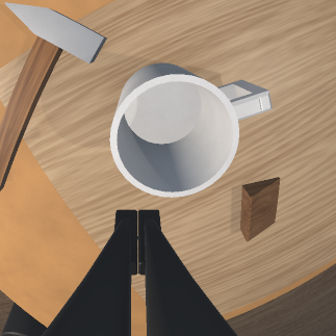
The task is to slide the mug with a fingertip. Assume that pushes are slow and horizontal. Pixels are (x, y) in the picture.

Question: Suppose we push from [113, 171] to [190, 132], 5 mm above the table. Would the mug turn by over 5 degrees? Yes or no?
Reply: Yes
